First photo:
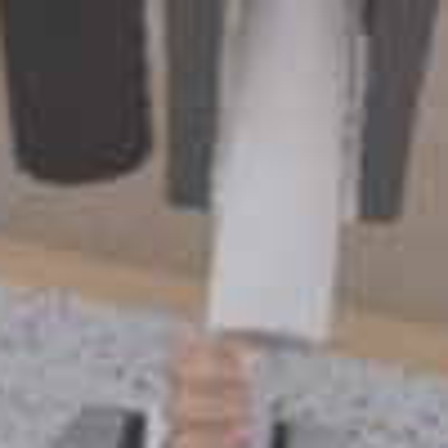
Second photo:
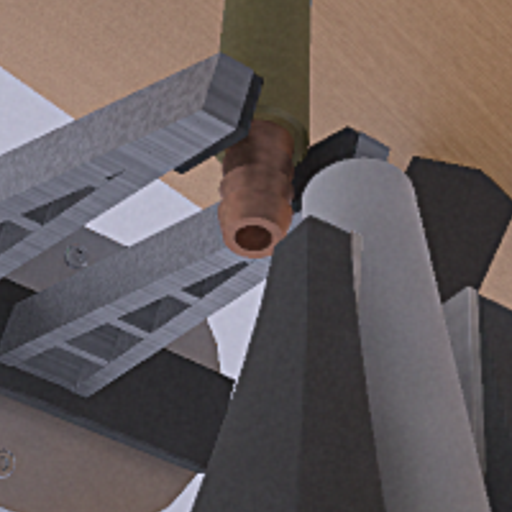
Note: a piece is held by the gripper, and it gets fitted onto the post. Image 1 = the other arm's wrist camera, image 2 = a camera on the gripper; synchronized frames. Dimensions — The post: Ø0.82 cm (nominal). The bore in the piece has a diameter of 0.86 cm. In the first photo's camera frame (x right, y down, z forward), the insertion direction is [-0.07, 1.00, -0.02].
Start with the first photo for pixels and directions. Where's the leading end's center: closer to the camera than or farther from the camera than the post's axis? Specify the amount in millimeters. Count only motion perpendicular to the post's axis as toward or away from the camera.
farther, 11.6 mm
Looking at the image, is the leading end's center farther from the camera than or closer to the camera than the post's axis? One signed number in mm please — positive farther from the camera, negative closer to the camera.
+11.6
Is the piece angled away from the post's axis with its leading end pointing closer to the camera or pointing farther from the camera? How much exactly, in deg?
closer, 6 degrees
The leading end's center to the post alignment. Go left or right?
left
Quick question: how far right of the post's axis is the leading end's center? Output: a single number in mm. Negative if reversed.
+4.8
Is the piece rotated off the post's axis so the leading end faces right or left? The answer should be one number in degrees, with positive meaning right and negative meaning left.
-2
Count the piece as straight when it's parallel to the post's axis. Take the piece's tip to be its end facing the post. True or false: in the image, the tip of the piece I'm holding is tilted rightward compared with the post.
False
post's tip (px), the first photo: (212, 341)
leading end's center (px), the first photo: (266, 341)
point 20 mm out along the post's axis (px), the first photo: (228, 112)
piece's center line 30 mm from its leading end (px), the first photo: (296, 40)
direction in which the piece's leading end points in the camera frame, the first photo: [-0.11, 0.99, -0.13]
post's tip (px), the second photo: (253, 238)
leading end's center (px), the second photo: (357, 199)
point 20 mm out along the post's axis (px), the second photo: (243, 400)
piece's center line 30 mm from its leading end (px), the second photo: (402, 451)
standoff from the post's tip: 0.8 mm
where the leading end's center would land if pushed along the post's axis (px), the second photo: (357, 194)
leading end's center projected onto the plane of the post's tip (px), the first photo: (265, 349)
